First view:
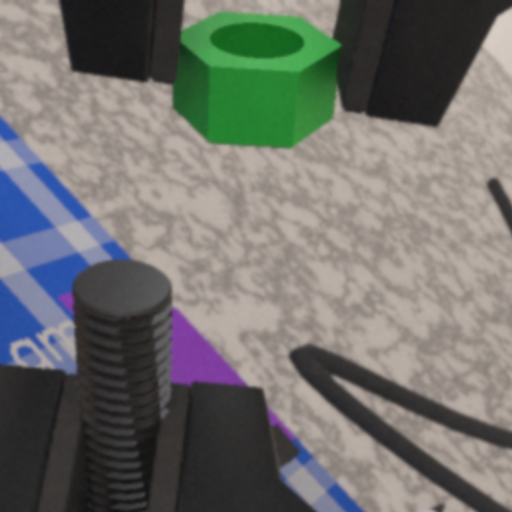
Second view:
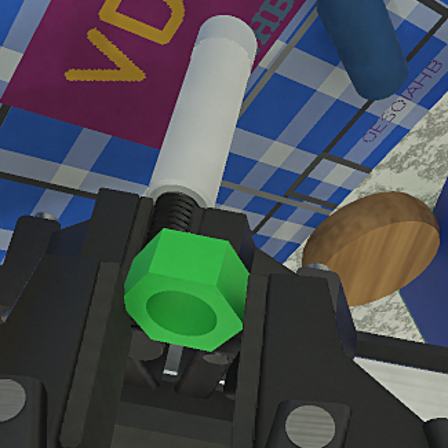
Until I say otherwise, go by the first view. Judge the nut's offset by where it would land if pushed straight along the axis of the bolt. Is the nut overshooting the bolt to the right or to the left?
right
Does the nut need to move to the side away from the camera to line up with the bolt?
No
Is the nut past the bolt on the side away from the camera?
Yes
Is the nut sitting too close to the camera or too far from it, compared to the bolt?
Too far
